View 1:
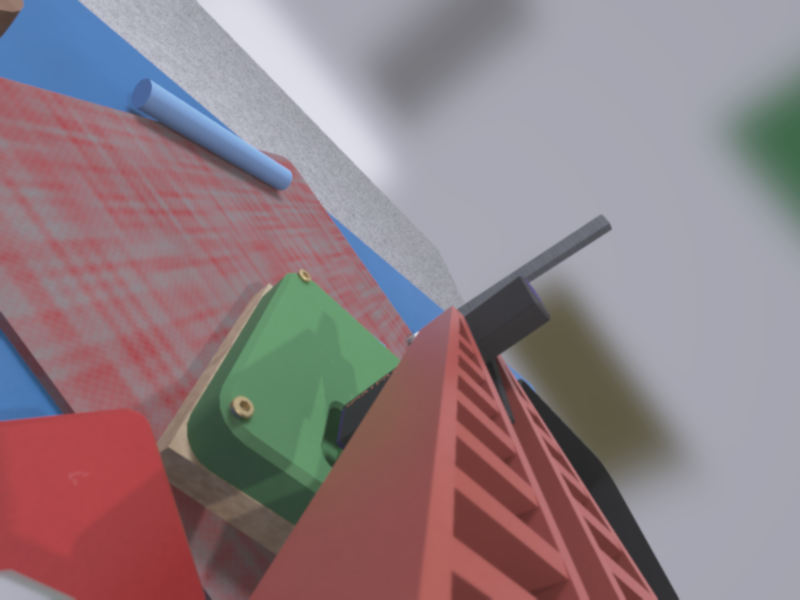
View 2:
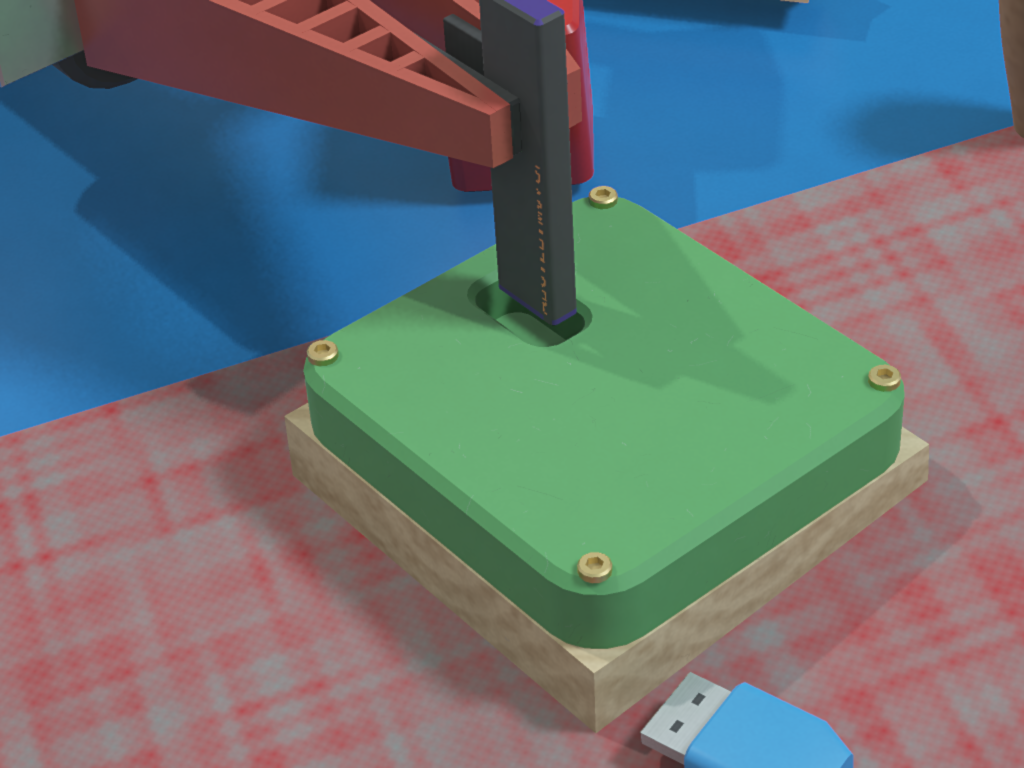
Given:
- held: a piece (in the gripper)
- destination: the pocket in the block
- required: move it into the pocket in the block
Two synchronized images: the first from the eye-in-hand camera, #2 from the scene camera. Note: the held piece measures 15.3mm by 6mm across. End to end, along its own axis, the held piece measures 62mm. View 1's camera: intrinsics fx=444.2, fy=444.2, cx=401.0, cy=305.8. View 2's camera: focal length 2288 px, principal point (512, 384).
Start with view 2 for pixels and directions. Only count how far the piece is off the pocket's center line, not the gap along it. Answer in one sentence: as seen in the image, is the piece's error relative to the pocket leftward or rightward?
Its error is rightward.
